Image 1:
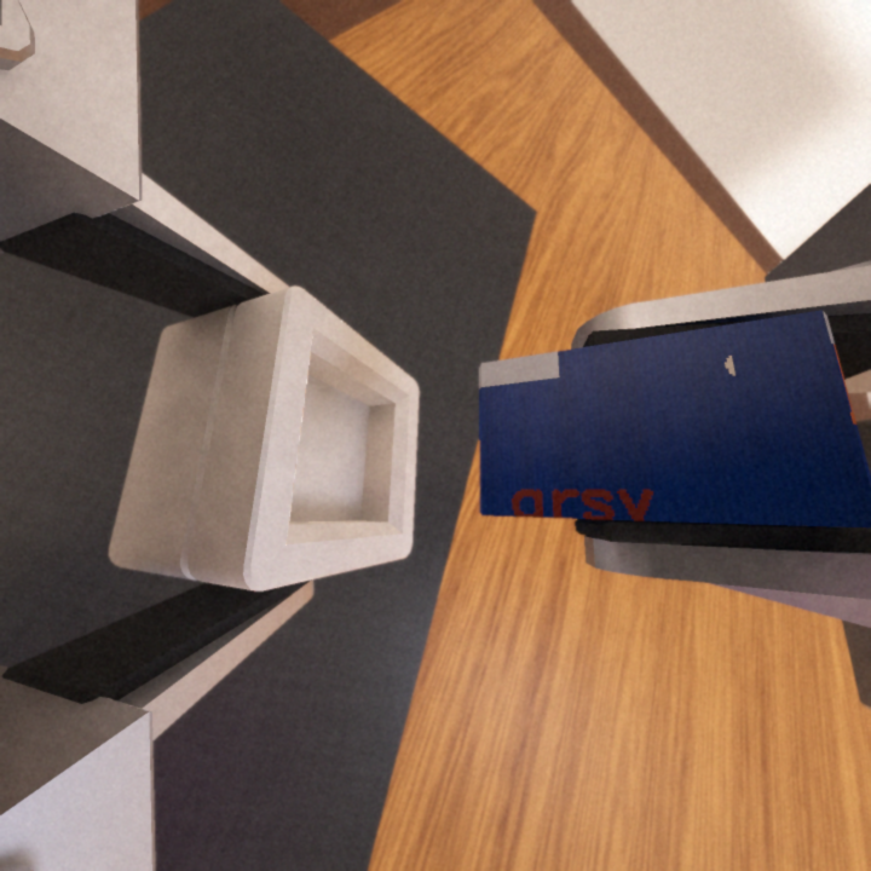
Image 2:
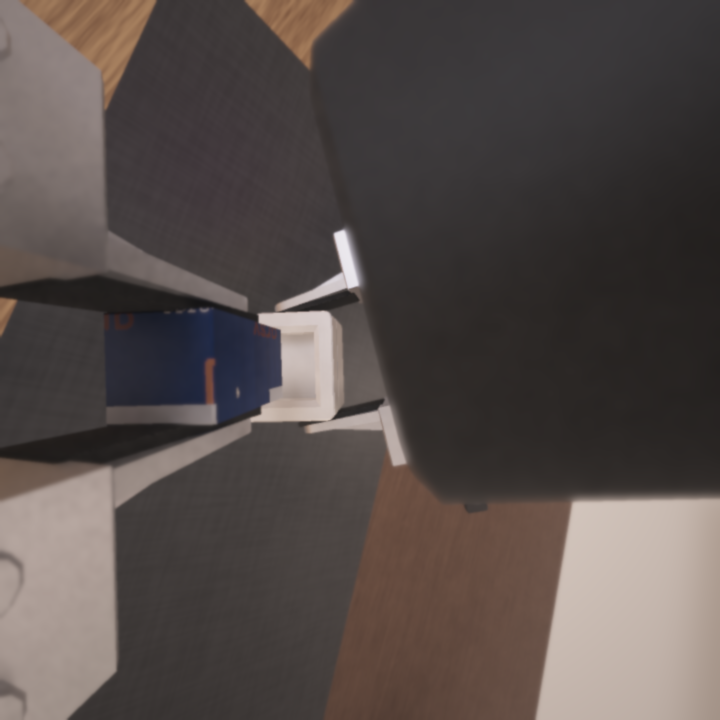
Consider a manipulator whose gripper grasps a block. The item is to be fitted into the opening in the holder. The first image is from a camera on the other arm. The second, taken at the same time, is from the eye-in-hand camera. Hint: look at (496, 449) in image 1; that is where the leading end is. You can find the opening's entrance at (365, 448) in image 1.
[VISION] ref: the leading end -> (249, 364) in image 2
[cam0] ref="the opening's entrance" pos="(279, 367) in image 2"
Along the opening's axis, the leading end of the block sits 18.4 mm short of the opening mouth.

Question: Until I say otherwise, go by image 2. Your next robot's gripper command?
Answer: It's lined up and straight, so slide it straight in.
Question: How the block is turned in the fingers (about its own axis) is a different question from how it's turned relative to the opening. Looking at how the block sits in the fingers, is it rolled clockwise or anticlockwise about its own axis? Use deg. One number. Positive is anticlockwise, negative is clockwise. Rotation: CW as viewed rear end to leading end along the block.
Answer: 0.0
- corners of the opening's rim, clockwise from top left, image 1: (322, 349), (404, 402), (397, 522), (301, 525)
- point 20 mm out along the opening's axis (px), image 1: (509, 440)
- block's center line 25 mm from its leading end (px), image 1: (777, 436)
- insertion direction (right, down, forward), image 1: [-0.92, 0.06, 0.39]
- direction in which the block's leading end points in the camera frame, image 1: [-0.92, 0.07, 0.39]
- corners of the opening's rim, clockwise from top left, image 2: (244, 333), (312, 331), (314, 401), (246, 402)
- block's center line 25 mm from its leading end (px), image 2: (162, 367)
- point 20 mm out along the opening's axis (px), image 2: (246, 369)
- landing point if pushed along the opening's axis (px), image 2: (278, 363)
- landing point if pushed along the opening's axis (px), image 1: (365, 455)
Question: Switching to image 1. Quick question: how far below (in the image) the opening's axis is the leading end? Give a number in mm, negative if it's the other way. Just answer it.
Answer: +1
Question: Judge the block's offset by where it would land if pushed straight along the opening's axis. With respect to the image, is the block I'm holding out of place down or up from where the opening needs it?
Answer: down
